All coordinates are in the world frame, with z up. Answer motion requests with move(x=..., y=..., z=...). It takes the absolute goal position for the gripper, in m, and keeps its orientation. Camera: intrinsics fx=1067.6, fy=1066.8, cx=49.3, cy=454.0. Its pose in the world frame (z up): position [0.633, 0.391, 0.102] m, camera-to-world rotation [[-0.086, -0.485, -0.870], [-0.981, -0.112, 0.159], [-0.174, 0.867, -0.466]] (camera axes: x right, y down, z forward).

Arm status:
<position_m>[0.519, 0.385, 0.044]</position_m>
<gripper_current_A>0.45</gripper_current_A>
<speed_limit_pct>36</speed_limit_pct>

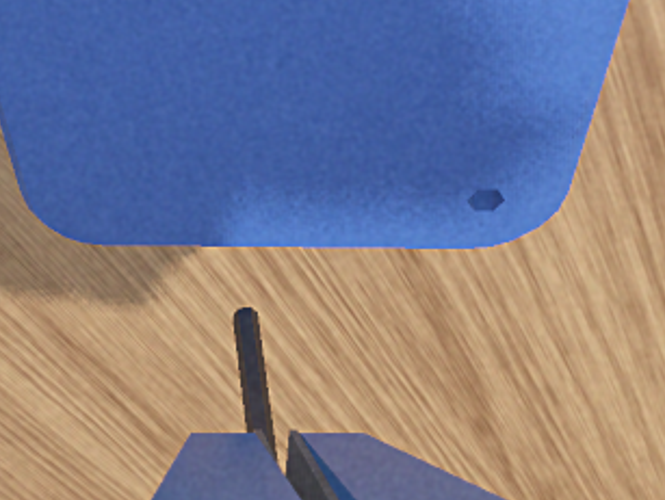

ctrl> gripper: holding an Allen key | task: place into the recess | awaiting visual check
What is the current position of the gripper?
[0.519, 0.385, 0.044]
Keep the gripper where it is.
move(x=0.519, y=0.385, z=0.044)
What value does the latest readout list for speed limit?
36%
